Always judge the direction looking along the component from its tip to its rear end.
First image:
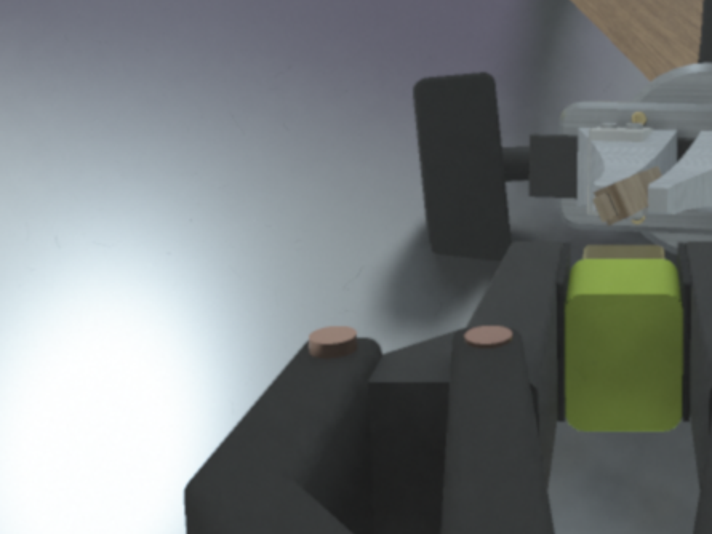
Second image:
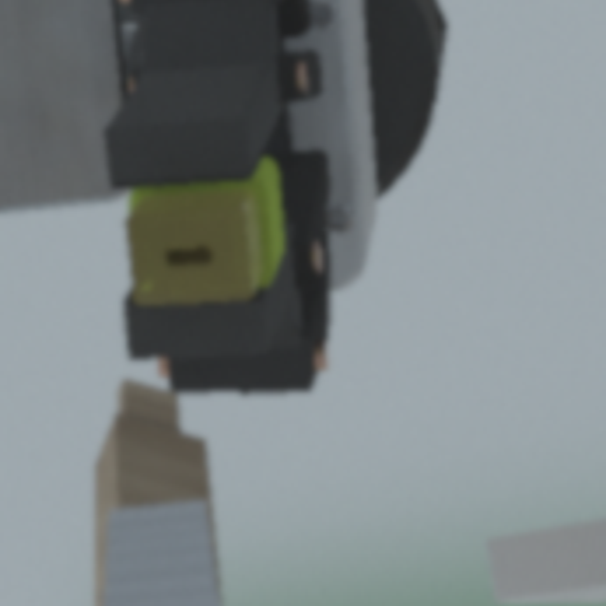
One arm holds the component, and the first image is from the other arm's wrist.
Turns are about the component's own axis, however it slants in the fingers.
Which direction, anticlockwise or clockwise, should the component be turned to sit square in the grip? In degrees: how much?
Clockwise, 26°
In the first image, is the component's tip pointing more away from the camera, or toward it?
Toward
